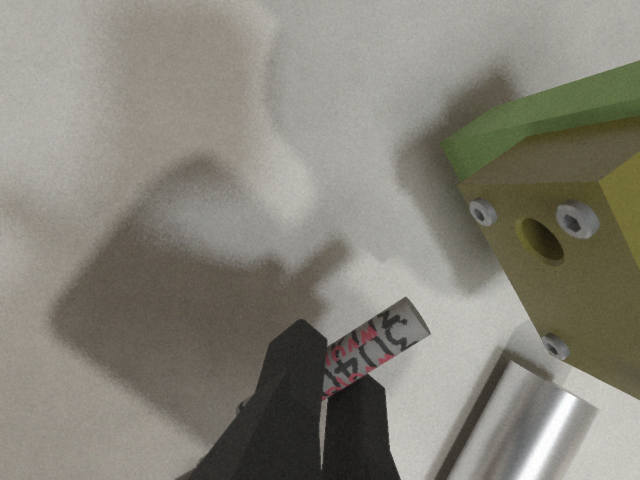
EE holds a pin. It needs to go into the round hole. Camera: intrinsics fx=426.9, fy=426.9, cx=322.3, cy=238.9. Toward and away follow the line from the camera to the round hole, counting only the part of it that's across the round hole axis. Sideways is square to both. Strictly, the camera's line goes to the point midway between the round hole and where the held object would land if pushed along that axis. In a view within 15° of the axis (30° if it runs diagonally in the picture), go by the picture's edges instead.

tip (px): (417, 315)
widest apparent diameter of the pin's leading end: 46 px
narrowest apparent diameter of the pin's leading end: 5 px
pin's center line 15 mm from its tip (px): (346, 360)
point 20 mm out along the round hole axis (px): (443, 311)
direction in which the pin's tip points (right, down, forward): [0.80, -0.57, -0.20]
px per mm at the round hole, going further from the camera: 3.1
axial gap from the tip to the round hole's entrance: 23.0 mm
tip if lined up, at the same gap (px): (429, 322)
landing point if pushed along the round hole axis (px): (521, 239)
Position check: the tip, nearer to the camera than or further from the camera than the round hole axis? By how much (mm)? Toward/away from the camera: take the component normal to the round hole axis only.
further, 3.8 mm
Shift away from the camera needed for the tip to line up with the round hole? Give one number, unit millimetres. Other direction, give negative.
-3.8
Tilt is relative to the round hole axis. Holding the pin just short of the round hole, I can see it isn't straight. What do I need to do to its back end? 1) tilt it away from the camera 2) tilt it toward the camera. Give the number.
2
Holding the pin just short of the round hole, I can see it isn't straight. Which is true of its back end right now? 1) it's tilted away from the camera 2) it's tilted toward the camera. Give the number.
1
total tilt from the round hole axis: 18°
